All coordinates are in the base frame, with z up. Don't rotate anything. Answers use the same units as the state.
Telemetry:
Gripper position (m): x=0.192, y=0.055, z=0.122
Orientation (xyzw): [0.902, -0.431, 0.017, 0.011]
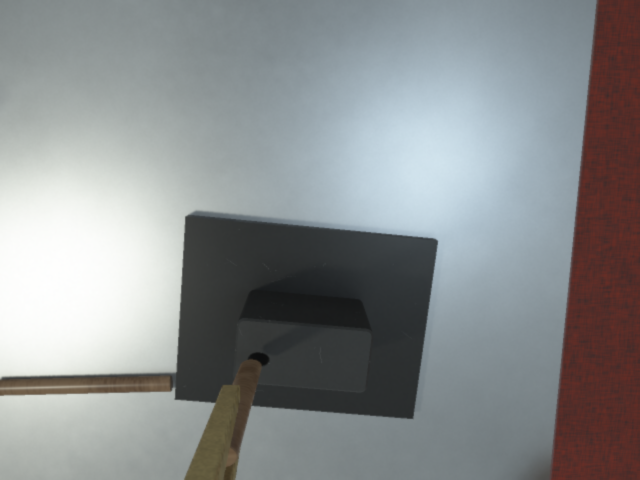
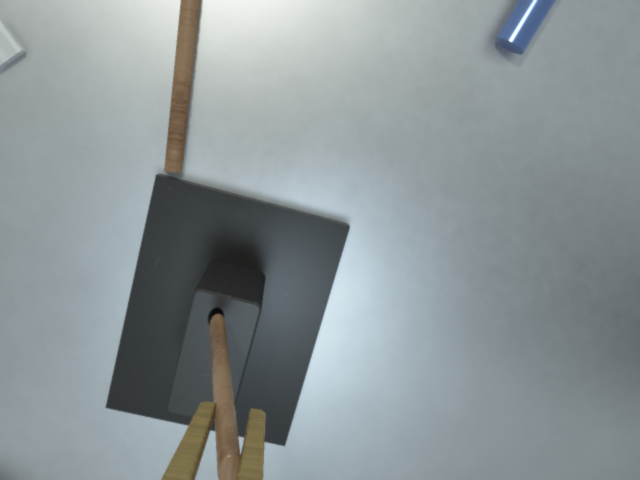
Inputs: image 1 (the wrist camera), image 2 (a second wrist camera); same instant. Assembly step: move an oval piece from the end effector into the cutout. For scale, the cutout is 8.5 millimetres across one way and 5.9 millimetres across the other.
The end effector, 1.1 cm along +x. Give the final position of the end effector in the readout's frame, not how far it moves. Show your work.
Now at x=0.192, y=0.055, z=0.122
Move by x=0.011, y=0.000, z=0.000
x: 0.192 + 0.011 = 0.203
y: 0.055 + 0.000 = 0.055
z: 0.122 + 0.000 = 0.122
Final answer: x=0.203, y=0.055, z=0.122
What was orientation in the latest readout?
[0.902, -0.431, 0.017, 0.011]
